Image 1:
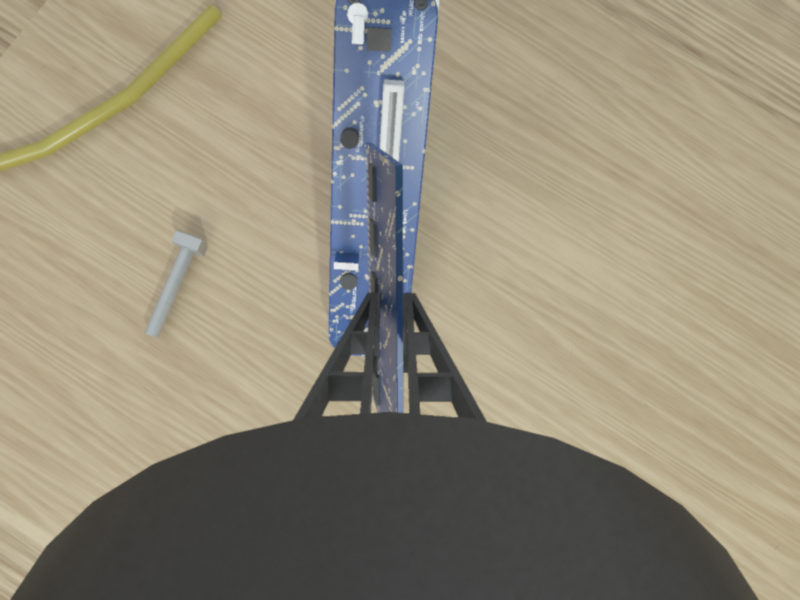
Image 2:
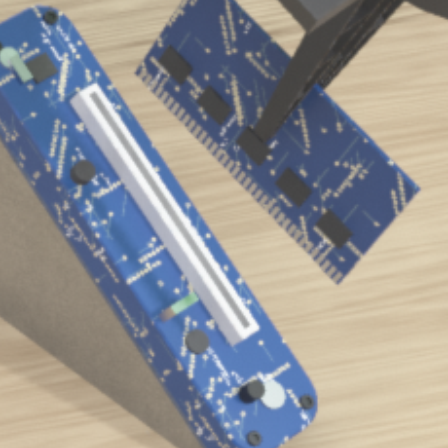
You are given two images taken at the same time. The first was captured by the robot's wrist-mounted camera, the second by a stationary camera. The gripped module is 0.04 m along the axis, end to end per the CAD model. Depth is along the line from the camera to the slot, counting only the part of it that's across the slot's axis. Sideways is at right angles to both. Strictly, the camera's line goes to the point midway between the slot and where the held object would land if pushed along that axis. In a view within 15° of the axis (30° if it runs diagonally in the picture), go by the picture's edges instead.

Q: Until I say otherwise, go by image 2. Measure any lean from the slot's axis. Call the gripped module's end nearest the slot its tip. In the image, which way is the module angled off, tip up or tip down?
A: Tip down
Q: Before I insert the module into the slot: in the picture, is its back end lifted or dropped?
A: Lifted
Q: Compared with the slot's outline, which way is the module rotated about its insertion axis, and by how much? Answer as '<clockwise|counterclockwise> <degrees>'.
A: counterclockwise 3.3
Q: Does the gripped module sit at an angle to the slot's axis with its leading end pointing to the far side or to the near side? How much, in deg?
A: near side, 11.4°
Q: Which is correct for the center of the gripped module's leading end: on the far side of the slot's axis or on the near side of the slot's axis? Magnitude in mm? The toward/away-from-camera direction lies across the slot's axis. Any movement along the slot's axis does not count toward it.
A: near side, 3.6 mm
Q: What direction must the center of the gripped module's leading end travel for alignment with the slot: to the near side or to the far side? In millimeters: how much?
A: far side, 3.6 mm
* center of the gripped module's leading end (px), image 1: (371, 276)
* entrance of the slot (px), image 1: (385, 206)
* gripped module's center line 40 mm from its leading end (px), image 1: (399, 331)
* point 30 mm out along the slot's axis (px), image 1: (384, 247)
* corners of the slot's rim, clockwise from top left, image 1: (389, 94), (397, 94), (382, 300), (376, 299)
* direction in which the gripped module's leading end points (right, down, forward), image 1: [-0.20, -0.34, 0.92]
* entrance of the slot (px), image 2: (169, 209)
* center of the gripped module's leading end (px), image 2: (235, 176)
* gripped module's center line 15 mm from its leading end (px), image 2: (262, 141)
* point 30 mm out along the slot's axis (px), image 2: (218, 170)
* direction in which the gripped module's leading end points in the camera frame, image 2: [-0.34, 0.59, 0.73]
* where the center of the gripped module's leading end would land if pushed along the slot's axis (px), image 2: (169, 227)
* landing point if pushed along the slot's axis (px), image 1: (375, 217)
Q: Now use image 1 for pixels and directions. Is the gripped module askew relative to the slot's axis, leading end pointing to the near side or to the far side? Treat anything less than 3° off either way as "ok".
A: far side
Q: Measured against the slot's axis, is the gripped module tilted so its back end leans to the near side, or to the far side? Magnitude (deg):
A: near side, 11.9°
